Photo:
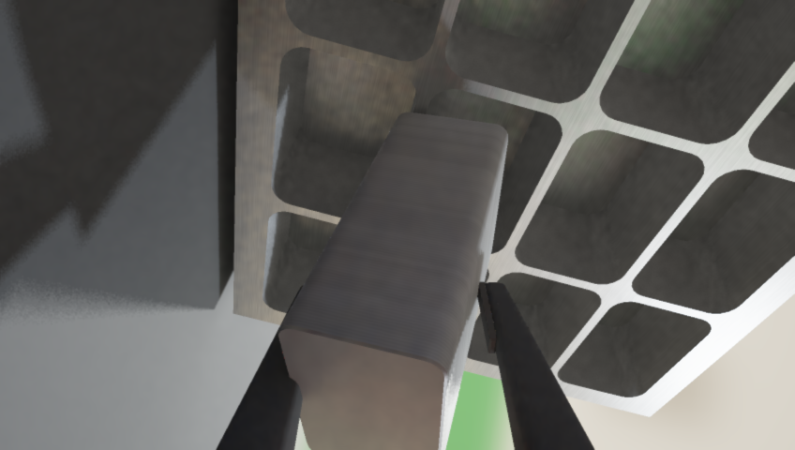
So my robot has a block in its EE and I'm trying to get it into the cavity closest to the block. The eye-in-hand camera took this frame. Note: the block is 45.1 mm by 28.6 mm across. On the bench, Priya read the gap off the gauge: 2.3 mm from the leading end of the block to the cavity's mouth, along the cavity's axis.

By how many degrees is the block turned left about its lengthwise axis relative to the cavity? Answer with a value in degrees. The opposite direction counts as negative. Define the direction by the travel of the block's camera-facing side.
13.5

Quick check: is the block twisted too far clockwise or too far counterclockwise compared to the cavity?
counterclockwise

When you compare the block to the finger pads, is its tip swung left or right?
Right

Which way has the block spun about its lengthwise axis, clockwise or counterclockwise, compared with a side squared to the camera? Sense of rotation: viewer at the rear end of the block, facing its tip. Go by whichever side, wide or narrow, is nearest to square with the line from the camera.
Counterclockwise

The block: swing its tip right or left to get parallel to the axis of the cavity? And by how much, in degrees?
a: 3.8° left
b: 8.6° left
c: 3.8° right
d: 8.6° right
b

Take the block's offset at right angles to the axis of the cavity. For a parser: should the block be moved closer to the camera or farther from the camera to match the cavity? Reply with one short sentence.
It should be moved closer to the camera.

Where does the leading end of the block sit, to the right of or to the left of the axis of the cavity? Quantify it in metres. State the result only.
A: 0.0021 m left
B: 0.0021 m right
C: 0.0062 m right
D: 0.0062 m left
D
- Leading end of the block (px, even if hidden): (447, 189)
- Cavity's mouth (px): (470, 181)
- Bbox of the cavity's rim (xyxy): [390, 82, 571, 258]
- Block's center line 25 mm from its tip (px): (425, 251)
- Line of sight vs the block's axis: 39.0°
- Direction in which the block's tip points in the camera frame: [0.28, -0.65, 0.71]
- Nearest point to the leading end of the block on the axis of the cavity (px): (470, 186)
